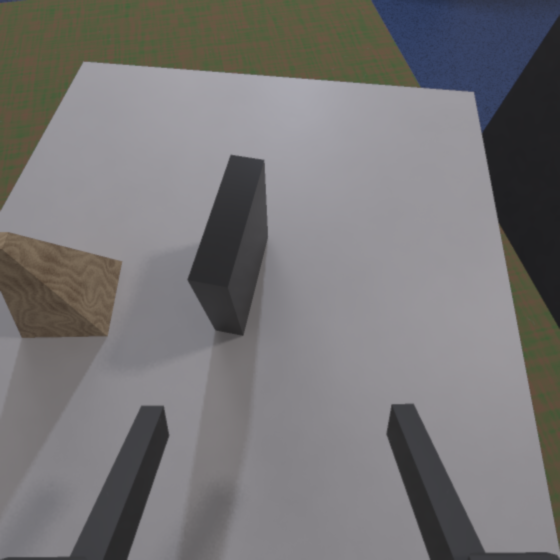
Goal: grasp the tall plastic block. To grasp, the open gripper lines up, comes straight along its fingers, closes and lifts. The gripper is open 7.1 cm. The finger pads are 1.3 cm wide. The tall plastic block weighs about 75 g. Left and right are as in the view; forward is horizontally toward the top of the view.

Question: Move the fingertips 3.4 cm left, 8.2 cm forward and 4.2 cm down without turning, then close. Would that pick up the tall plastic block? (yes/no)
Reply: yes

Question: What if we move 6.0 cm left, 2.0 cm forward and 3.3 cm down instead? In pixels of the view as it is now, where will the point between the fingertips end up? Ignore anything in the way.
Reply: [138, 373]

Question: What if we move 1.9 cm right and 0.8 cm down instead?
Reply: [333, 418]

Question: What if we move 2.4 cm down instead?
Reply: [278, 421]

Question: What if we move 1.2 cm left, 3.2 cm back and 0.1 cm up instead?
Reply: [233, 538]

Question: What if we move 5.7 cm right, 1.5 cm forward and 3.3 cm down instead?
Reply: [411, 384]

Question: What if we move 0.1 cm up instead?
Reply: [278, 416]

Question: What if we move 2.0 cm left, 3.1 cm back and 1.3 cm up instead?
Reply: [197, 548]
